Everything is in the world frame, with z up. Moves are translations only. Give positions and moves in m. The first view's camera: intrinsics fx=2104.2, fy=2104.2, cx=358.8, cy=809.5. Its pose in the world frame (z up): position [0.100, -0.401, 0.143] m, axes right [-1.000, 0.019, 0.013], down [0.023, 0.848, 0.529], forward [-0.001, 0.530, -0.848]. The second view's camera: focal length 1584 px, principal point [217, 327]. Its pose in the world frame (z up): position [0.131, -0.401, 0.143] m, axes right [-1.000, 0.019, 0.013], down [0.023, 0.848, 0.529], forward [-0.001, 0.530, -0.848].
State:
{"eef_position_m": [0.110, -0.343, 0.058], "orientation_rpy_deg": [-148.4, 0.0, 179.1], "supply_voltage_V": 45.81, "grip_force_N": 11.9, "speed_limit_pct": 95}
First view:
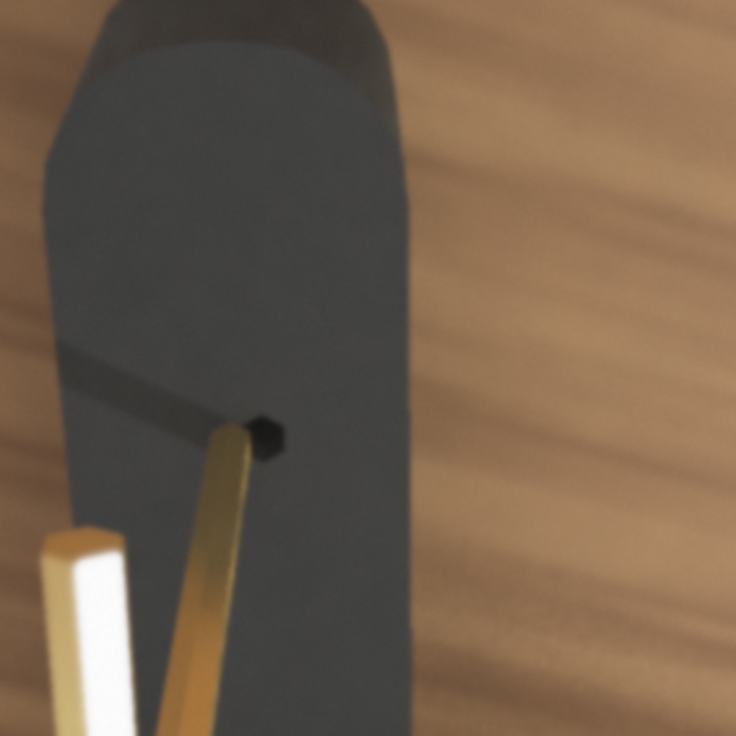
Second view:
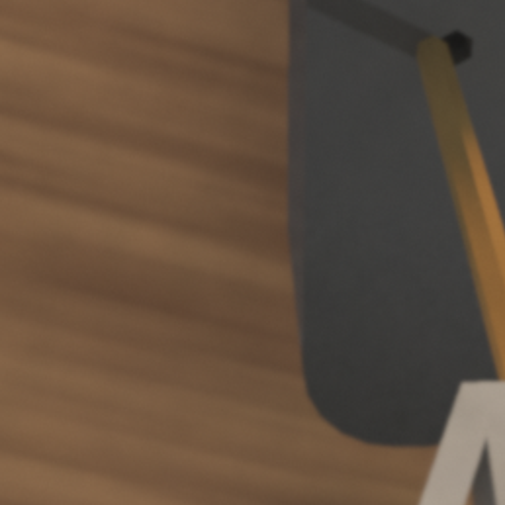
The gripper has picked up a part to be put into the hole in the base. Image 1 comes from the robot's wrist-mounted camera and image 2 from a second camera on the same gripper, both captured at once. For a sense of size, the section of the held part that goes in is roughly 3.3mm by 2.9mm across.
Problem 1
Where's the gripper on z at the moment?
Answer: 0.058
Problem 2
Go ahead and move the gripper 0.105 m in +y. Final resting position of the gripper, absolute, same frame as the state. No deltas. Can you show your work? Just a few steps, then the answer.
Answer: Now at [0.110, -0.343, 0.058]
Move by [0.000, 0.105, 0.000]
x: 0.110 + 0.000 = 0.110
y: -0.343 + 0.105 = -0.238
z: 0.058 + 0.000 = 0.058
So: [0.110, -0.238, 0.058]
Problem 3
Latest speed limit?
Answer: 95%
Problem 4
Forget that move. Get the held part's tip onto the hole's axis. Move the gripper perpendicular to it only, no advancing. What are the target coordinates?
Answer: [0.108, -0.343, 0.058]
